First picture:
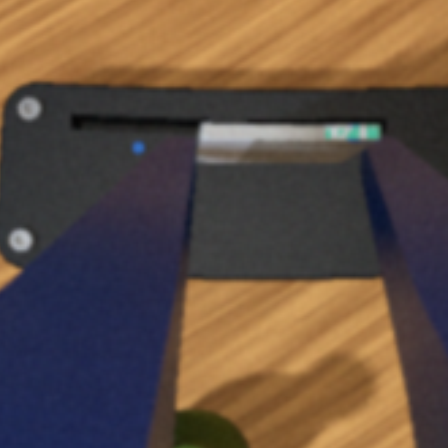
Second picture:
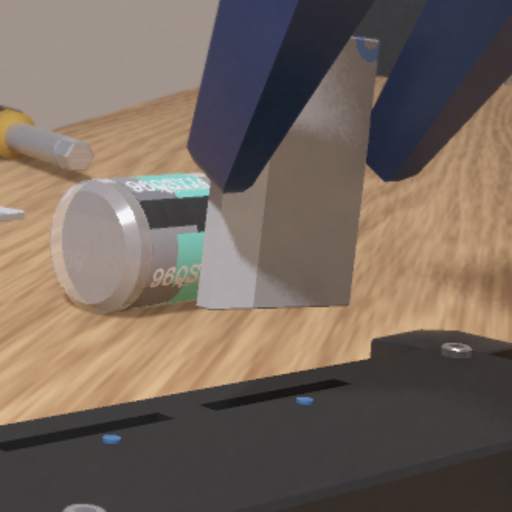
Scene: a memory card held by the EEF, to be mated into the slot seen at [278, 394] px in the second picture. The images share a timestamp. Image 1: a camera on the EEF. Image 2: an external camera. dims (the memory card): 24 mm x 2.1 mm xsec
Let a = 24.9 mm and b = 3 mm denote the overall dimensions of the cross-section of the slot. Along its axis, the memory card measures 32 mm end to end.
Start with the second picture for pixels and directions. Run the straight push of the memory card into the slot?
No. Swing the memory card's top 2.9° left and 3.3° towards the camera, pivoting on its bottom. Shift the memory card 0.9 mm right and 11.6 mm away from the camera. Then slide it straight in.
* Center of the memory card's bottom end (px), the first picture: [266, 157]
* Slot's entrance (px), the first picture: [317, 126]
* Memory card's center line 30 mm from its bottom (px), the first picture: [290, 134]
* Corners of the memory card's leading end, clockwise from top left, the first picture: [193, 149], [339, 151], [339, 163], [192, 161]
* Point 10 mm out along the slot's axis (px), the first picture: [321, 119]
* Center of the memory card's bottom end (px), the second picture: [275, 306]
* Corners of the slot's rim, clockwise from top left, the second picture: [198, 404], [334, 378], [352, 384], [216, 410]
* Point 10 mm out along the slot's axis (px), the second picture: [283, 313]
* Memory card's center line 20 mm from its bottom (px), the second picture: [295, 134]
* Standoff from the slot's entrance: 13.1 mm
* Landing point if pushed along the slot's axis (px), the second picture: [268, 418]
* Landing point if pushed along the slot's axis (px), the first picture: [264, 164]
